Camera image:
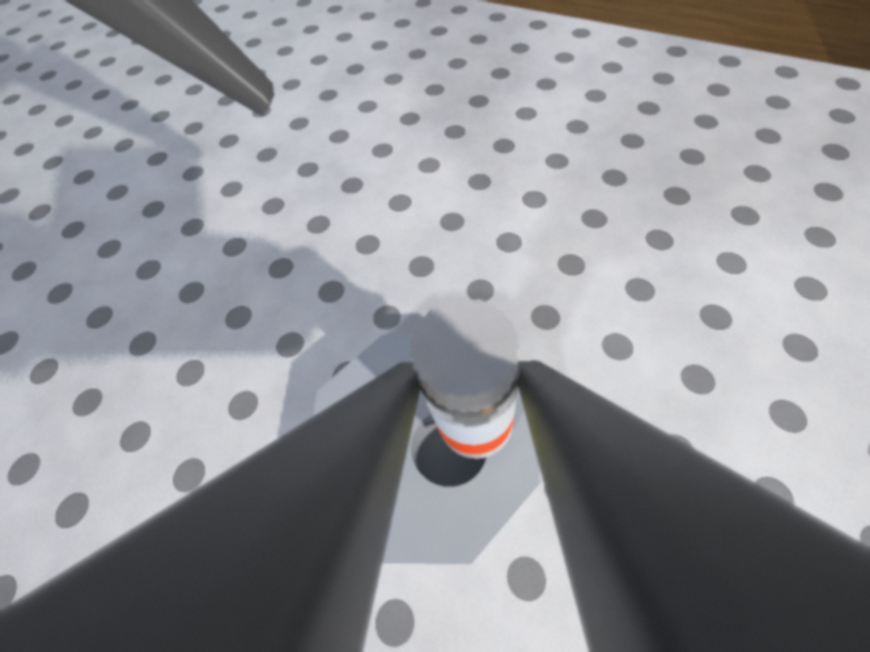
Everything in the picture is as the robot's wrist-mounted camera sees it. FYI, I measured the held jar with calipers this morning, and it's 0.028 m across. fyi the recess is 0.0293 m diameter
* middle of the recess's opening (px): (449, 446)
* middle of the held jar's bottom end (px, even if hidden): (475, 421)
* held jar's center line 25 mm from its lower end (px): (472, 400)
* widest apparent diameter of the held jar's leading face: 63 px
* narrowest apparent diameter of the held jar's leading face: 61 px
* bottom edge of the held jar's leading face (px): (477, 453)
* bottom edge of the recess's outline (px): (449, 487)
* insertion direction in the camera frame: [0.08, 0.48, 0.87]
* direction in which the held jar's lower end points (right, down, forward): [0.13, 0.48, 0.87]

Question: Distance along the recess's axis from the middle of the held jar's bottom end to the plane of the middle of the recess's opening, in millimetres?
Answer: Can't tell exactly when looking along the axis: probably 0 to 7 mm. A look from the side would settle it.
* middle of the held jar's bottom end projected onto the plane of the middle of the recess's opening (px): (475, 423)
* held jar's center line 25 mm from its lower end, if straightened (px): (476, 400)

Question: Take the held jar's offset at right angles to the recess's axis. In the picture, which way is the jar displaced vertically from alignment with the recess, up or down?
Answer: Up

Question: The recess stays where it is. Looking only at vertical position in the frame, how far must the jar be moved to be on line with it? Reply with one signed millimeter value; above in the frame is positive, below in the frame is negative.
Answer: -8.5 mm
